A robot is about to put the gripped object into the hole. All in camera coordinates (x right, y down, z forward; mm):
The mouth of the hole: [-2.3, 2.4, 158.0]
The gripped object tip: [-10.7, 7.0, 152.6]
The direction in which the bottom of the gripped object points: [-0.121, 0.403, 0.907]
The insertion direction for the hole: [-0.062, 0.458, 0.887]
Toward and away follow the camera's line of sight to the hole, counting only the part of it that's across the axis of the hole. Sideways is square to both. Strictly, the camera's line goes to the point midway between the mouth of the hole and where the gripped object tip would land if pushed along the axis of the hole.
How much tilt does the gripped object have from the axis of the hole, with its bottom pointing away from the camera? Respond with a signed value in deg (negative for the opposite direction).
3
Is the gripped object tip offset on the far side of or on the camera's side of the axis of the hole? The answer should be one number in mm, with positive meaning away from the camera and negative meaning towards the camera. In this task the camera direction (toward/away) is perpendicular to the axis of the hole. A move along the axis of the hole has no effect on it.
-6.8
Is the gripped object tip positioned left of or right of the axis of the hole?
left
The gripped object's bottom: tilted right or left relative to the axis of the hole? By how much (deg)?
left, 4 deg
